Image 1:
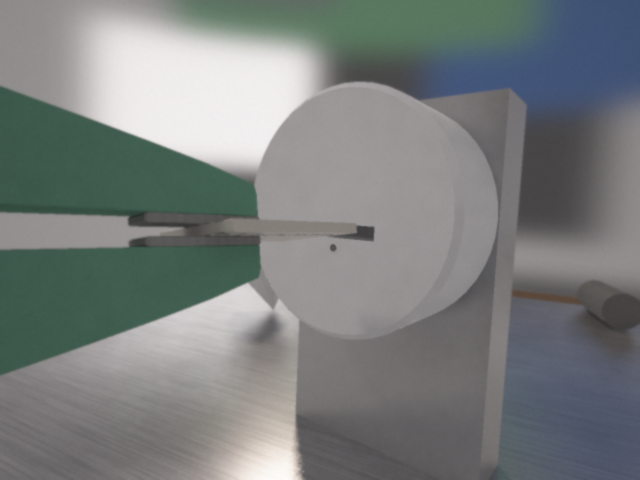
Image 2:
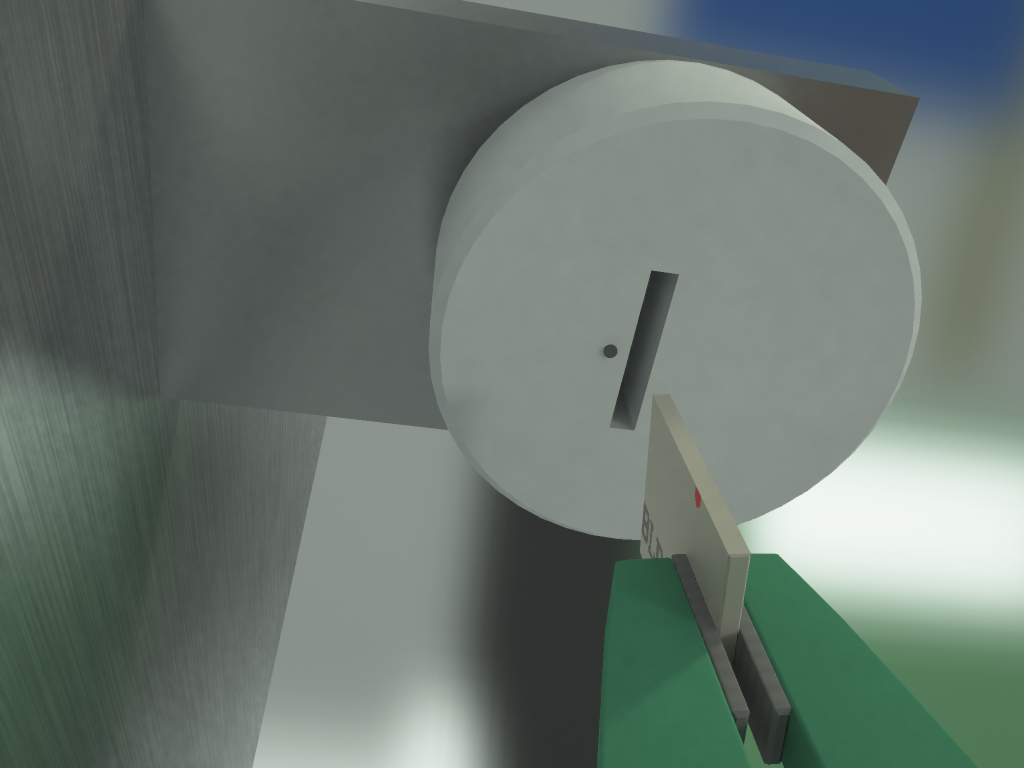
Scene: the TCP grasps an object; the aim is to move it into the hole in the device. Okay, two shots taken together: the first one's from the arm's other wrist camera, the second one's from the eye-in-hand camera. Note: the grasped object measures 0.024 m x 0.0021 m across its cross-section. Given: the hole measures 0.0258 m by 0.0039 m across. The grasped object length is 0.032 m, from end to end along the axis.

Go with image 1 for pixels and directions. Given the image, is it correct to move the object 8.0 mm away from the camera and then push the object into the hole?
No. Tilt the object's tail end 4 degrees toward the camera, pivoting on its leading end. Twist it 9 degrees clockwise, as seen from its tail end. Then make that move, and guide it straight in.
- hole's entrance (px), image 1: x=334, y=230
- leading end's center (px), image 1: x=316, y=233
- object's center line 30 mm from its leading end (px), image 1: x=201, y=232
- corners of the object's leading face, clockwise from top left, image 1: x=281, y=233, x=356, y=223, x=357, y=232, x=281, y=241
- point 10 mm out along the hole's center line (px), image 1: x=311, y=231
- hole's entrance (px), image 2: x=642, y=354
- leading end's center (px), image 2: x=653, y=475
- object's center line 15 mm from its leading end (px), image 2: x=682, y=546
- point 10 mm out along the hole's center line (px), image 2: x=655, y=390
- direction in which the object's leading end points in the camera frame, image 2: [-0.07, -0.45, 0.89]
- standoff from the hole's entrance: 18.1 mm
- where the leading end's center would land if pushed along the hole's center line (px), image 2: x=631, y=402
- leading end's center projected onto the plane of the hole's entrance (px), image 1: x=358, y=231
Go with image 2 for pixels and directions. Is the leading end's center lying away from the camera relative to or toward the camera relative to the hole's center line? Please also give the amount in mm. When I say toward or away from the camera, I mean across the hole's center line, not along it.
away, 7.1 mm
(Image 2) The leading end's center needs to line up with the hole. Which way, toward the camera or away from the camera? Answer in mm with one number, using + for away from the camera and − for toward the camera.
-7.1
